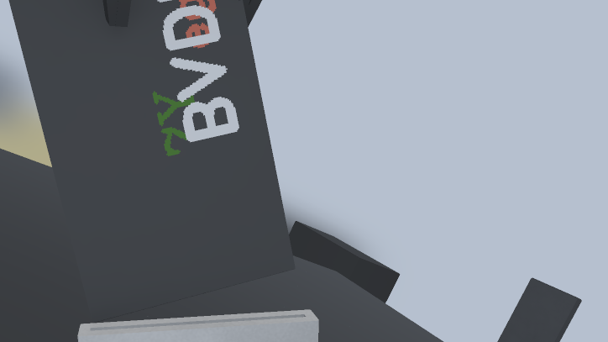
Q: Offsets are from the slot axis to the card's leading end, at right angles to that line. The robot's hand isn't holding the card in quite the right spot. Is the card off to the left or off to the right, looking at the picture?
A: It's off to the left.

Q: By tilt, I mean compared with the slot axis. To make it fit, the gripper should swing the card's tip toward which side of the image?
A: Left

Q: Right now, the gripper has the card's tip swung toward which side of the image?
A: Right

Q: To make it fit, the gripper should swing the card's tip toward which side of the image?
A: Left

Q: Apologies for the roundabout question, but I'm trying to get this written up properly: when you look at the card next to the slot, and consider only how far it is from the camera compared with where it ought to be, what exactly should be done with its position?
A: Move it closer to the camera

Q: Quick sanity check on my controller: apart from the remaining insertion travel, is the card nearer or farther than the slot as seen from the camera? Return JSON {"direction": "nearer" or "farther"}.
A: {"direction": "farther"}

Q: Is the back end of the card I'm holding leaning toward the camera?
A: No.

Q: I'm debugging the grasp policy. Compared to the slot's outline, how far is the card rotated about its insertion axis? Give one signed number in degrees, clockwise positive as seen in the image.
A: -2°

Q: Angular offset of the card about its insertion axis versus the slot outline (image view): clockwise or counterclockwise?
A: counterclockwise

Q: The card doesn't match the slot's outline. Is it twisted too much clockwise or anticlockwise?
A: anticlockwise
